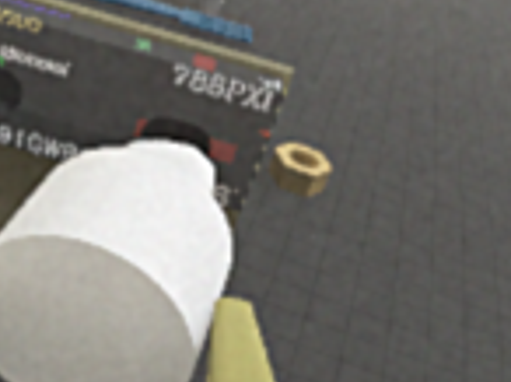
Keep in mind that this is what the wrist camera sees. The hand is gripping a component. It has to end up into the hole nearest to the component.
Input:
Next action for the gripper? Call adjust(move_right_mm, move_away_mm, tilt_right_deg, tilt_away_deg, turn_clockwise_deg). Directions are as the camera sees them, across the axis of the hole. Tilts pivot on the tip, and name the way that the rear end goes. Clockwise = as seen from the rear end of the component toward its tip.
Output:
adjust(-0.2, 1.9, 10, 2, 10)
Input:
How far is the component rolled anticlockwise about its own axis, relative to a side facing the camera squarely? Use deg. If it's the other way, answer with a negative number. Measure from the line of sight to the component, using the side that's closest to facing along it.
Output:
20
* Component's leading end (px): [173, 163]
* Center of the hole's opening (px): [175, 142]
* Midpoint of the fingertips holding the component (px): [94, 292]
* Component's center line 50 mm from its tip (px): [96, 297]
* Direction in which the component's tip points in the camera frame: [0.24, -0.27, 0.93]
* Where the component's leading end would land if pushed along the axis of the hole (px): [177, 135]
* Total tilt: 10 deg
